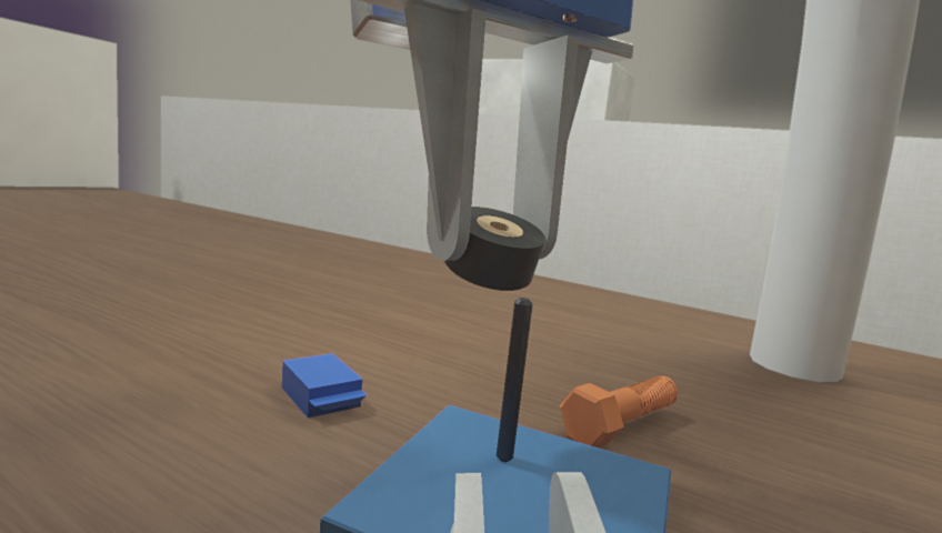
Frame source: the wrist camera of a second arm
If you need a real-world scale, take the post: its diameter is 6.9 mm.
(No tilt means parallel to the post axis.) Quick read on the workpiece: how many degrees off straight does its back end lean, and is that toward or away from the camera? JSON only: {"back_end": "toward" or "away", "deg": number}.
{"back_end": "toward", "deg": 13.6}
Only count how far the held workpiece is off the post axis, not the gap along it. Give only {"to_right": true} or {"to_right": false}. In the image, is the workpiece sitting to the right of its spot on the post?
{"to_right": false}
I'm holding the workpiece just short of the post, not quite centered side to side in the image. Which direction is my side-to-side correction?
Rightward.
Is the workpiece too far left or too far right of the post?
left
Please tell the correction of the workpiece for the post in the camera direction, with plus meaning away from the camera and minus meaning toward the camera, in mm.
-15.5 mm
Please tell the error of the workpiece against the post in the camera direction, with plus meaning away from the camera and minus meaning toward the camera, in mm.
+15.5 mm
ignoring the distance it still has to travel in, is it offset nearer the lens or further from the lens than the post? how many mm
further from the lens, 15.5 mm
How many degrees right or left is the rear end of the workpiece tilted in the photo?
10.1° right.
